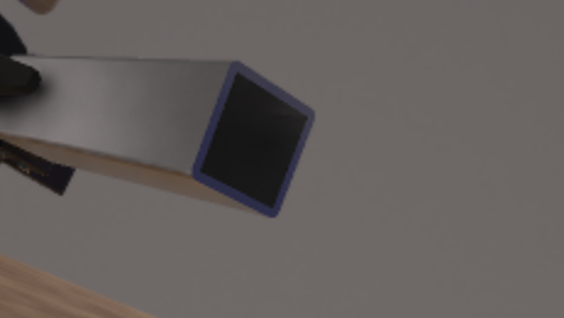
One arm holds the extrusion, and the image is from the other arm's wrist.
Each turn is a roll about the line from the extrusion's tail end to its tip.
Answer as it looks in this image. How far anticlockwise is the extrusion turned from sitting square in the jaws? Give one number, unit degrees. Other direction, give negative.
6
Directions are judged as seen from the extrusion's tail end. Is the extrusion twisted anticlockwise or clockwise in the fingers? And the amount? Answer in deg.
Clockwise, 6°
